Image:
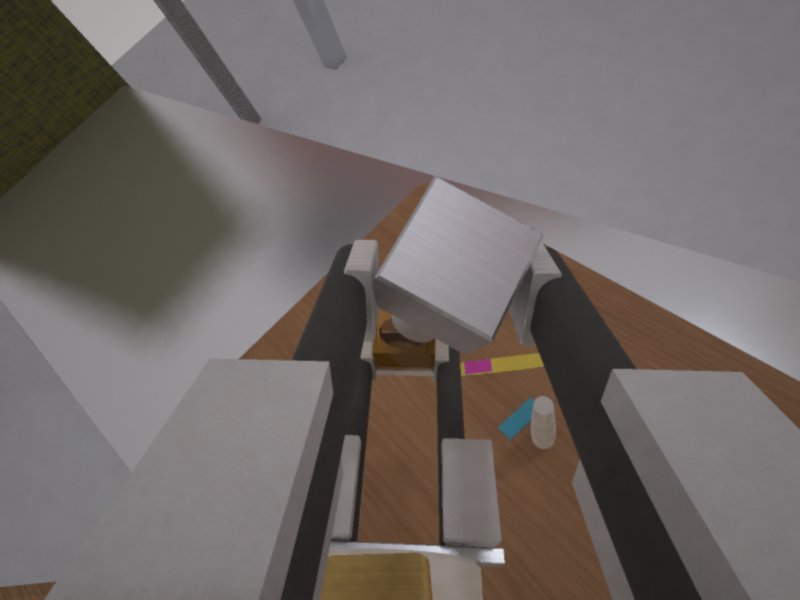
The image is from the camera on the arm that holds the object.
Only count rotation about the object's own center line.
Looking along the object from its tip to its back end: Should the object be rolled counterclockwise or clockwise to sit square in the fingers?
Clockwise
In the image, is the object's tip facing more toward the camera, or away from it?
Away
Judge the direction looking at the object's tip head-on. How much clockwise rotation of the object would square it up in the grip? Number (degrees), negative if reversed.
27
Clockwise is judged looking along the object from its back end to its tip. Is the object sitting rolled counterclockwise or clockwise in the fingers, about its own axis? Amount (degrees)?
Clockwise, 27°
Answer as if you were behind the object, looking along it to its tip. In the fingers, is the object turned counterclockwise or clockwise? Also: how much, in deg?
Clockwise, 27°
